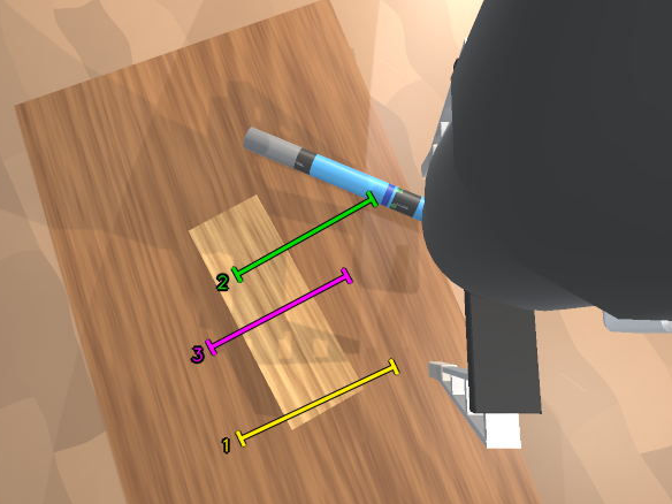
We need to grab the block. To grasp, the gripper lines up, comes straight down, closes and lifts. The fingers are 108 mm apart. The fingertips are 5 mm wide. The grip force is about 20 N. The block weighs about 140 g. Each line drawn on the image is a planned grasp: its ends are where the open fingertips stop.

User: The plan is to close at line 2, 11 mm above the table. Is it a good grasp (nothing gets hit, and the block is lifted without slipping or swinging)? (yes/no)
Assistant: no
